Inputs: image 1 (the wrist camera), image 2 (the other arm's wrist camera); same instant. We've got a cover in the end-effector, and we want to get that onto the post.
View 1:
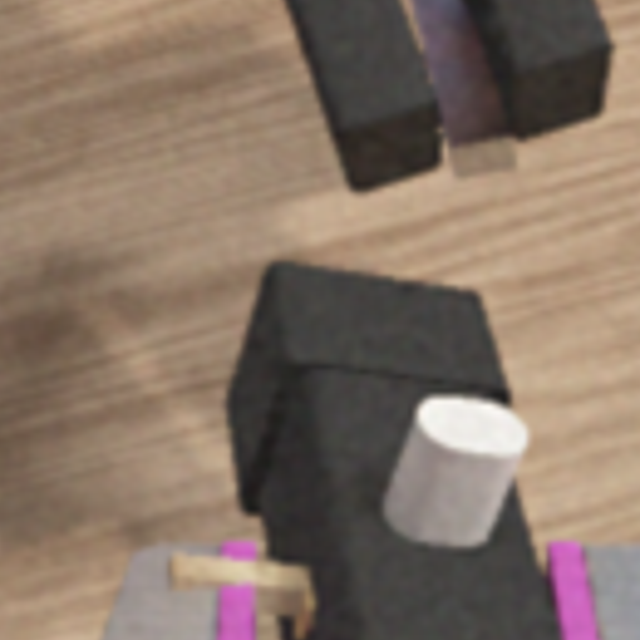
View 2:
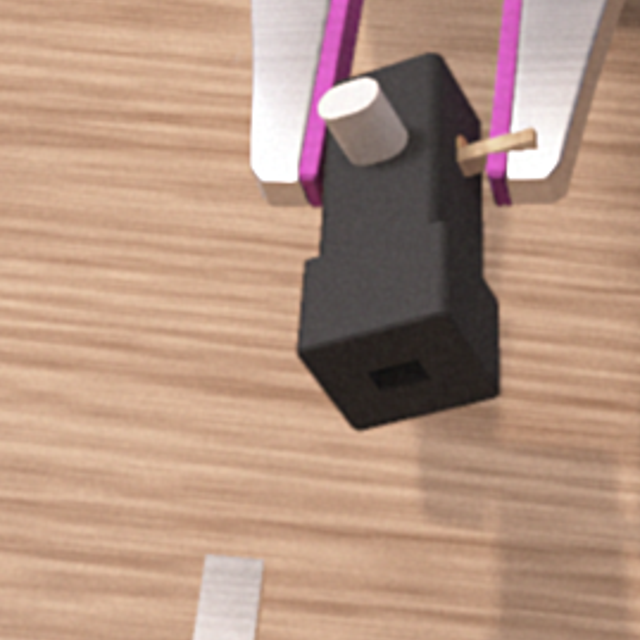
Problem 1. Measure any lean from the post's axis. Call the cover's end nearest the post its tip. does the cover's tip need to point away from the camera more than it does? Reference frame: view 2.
yes

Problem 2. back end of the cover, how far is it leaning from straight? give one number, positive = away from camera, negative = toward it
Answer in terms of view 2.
+10°

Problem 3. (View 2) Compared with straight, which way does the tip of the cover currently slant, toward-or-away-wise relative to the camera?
Toward the camera

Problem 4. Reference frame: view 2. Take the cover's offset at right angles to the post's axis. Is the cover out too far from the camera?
Yes

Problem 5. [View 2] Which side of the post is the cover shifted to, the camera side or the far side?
The far side, 2 mm.

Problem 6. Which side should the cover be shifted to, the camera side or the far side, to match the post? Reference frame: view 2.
The camera side, 2 mm.

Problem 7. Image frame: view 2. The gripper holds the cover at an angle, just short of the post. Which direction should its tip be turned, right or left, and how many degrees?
Left, 2 degrees

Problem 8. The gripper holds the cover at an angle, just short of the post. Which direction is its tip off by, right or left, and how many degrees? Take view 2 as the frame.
Right, 2 degrees

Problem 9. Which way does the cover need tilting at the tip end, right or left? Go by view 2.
Left

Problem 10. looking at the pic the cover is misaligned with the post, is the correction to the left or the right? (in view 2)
to the left

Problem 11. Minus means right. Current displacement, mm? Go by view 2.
-13 mm
